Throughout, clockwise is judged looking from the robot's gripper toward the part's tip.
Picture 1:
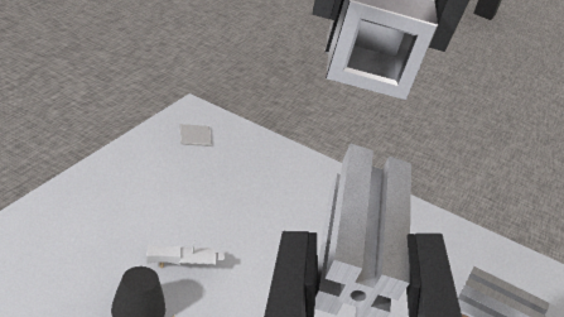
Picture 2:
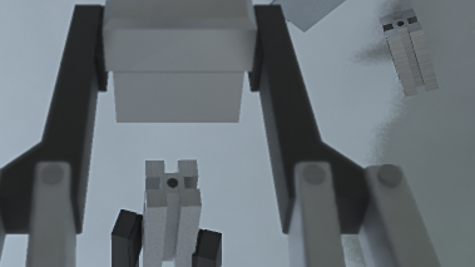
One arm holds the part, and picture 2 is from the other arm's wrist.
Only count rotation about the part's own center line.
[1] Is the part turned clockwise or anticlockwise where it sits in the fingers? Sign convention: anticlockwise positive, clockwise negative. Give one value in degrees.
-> -19
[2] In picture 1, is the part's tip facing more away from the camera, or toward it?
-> Away
